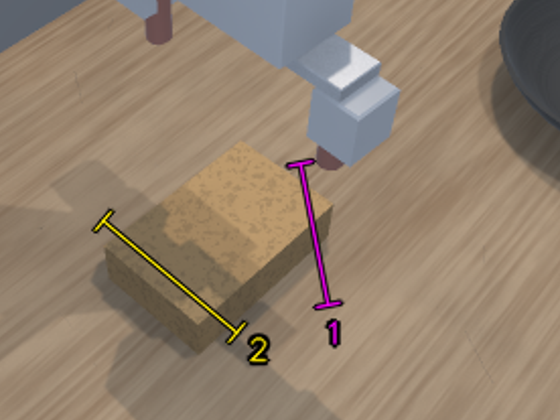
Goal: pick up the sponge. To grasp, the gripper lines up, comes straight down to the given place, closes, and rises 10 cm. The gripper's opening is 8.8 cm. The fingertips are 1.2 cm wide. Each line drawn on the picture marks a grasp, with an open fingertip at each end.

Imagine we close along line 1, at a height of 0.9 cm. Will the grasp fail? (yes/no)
yes
